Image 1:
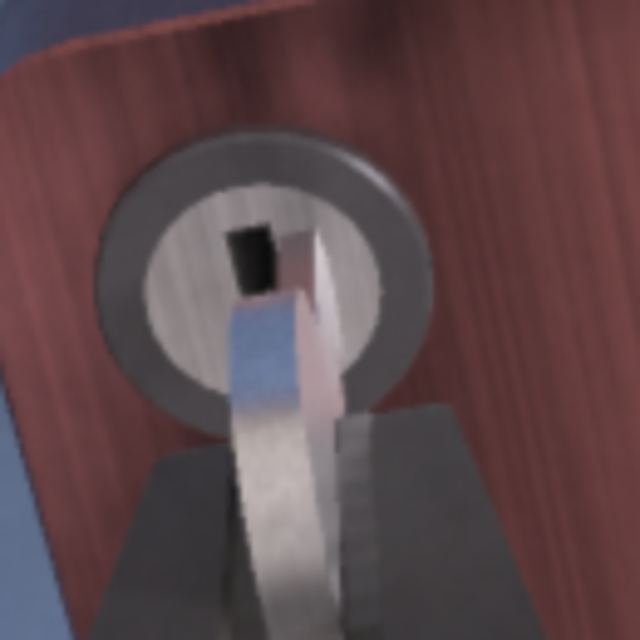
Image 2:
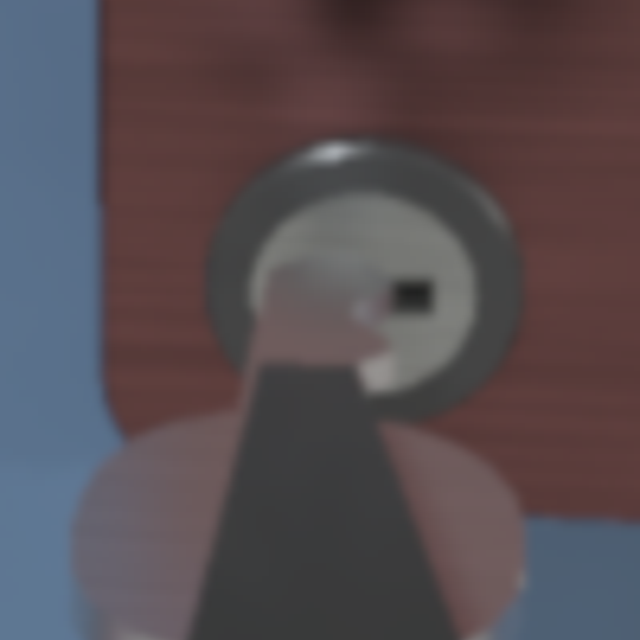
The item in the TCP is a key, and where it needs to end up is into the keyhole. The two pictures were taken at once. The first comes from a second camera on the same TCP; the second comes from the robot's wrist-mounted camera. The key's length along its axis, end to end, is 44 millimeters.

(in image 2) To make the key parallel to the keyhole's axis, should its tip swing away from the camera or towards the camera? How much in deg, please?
0 degrees
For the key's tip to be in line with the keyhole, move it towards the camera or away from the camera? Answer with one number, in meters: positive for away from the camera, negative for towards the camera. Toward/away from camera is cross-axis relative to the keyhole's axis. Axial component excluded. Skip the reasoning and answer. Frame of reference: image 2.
0.0034
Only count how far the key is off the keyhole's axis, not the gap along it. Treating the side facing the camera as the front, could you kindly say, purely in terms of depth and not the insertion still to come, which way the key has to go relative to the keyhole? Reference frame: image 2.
Toward the back
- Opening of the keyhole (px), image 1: (263, 293)
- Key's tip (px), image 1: (312, 277)
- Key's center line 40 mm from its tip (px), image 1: (313, 622)
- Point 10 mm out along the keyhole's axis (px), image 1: (260, 367)
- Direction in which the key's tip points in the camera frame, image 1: [0.02, -0.29, 0.96]
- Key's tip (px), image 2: (336, 267)
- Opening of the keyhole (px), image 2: (363, 294)
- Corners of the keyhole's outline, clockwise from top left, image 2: (294, 271), (435, 278), (433, 318), (293, 311)
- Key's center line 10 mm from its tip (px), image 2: (326, 343)
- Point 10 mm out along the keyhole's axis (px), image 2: (360, 371)
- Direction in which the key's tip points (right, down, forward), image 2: [0.10, -0.37, 0.92]
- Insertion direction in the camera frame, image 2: [0.07, -0.37, 0.93]
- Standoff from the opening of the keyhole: 0.0031 m
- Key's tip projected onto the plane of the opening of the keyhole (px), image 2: (338, 245)
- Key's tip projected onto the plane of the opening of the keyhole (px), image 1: (312, 256)
